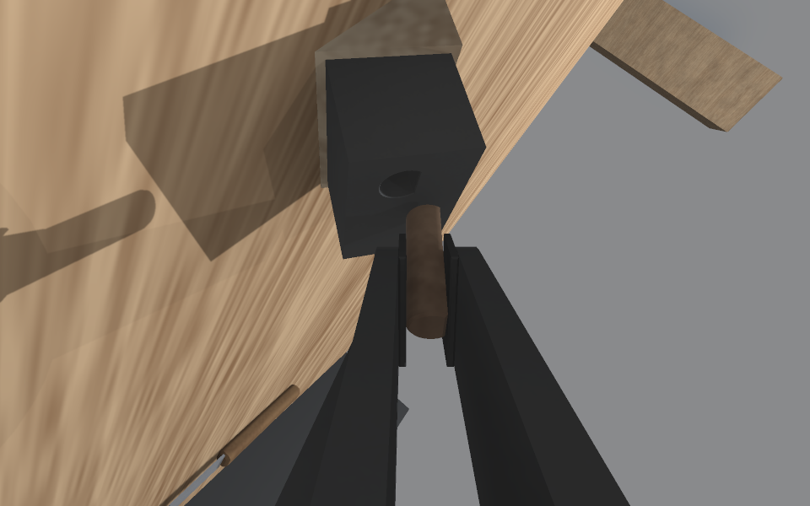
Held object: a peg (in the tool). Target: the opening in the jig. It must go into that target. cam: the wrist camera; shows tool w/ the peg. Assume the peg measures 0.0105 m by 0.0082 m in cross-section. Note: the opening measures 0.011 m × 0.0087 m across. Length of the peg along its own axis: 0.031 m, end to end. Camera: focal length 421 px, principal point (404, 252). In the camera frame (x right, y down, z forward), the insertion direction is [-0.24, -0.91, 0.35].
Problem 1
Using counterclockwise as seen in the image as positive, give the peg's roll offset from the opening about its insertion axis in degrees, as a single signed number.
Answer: 7
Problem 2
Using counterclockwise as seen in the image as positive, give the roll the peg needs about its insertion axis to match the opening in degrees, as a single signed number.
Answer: -7
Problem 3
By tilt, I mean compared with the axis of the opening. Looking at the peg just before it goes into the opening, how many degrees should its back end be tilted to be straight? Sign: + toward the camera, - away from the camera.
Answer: -21°
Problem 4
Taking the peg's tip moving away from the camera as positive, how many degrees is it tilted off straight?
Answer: 21°
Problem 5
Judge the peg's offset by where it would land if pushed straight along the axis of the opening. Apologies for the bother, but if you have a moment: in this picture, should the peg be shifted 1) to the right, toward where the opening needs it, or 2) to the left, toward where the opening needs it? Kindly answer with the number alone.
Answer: 2
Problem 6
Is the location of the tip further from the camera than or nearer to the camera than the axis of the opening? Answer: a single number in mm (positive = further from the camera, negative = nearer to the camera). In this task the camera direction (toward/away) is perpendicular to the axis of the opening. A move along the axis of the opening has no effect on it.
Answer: 12.4
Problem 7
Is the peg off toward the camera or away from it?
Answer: away
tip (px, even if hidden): (426, 218)
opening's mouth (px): (403, 185)
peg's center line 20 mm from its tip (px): (429, 282)
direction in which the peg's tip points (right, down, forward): [0.00, -0.77, 0.64]
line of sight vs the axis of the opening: 61 degrees
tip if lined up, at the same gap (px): (407, 199)
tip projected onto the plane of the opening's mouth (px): (422, 204)
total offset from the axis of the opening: 12.8 mm
